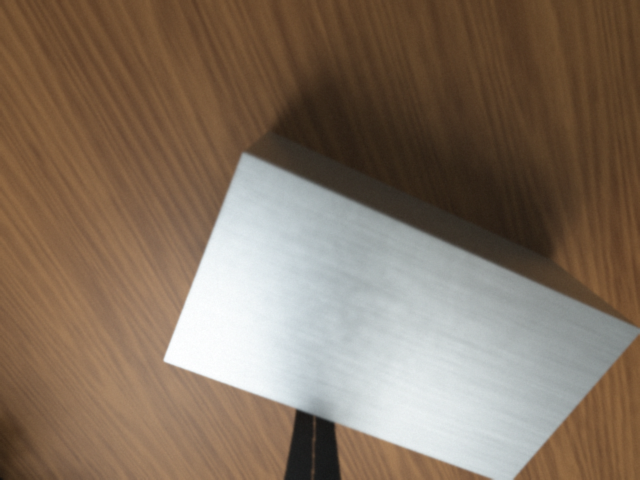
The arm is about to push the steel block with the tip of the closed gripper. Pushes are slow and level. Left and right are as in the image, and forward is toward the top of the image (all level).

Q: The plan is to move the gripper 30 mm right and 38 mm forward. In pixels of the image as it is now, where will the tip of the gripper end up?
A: (411, 313)

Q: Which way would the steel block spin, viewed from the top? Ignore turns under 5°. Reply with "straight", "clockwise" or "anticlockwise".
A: anticlockwise
